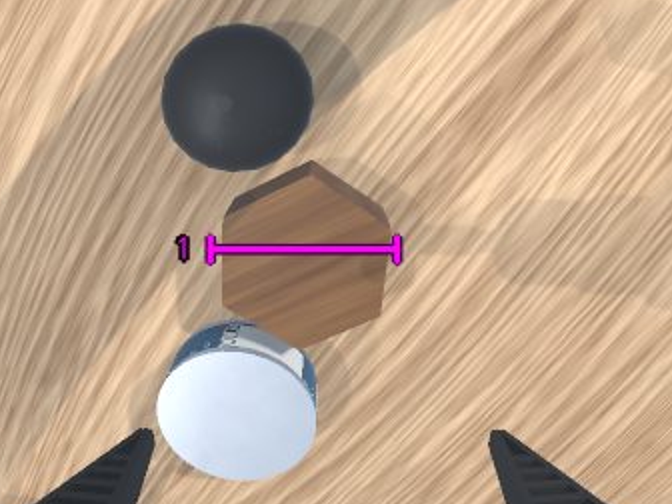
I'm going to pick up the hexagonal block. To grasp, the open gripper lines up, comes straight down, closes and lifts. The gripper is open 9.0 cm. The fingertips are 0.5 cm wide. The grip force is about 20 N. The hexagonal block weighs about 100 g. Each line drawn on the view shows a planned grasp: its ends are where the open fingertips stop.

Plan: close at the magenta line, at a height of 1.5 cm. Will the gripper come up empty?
No.
